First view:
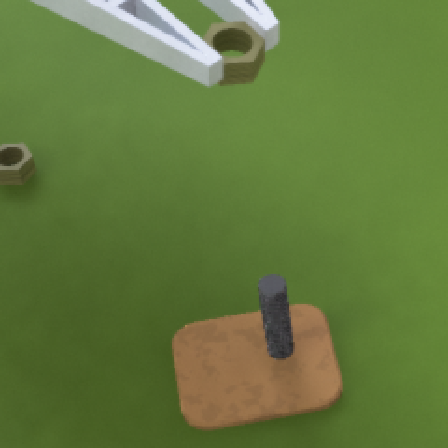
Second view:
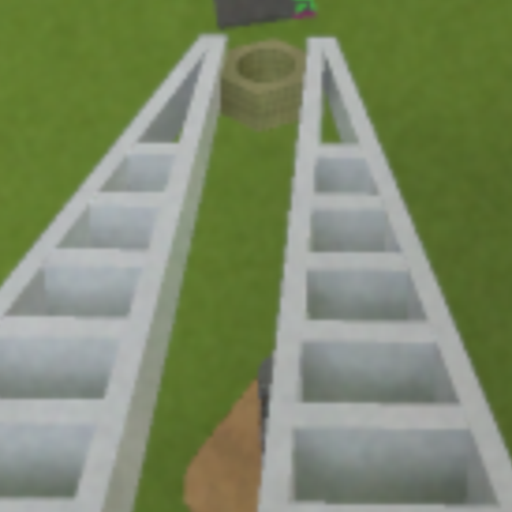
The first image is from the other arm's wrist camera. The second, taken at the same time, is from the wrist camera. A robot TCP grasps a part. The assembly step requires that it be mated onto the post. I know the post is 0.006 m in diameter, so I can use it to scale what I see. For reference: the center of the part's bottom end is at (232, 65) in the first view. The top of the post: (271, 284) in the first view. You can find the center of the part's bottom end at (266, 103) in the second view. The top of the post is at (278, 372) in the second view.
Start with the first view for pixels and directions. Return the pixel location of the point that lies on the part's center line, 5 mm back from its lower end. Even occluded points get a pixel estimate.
(232, 42)
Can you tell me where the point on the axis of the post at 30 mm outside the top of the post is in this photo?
(256, 173)
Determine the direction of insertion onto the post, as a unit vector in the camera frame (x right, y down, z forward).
[0.04, 0.59, 0.80]
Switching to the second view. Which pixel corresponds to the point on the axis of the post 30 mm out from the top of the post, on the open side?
(272, 224)
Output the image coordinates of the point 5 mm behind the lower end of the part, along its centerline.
(265, 65)
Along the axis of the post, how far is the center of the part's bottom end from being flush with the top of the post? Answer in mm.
53.2 mm
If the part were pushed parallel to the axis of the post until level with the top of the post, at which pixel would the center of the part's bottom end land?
(277, 389)
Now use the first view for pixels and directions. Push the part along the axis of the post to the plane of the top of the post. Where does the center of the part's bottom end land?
(263, 278)
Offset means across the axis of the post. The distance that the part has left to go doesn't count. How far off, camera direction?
1.9 mm too far from the camera.
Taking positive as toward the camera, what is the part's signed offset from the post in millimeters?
-1.9 mm
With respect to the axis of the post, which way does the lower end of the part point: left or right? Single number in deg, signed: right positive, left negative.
-5.9
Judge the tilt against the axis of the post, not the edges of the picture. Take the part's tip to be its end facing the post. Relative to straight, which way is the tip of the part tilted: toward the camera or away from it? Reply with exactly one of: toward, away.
away
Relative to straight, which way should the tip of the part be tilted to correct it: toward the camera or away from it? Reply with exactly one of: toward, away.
toward
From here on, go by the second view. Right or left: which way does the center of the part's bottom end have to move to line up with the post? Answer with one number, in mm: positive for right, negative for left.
0.2
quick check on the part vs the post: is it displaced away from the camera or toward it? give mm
toward the camera, 2.4 mm
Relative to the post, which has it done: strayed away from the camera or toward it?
toward
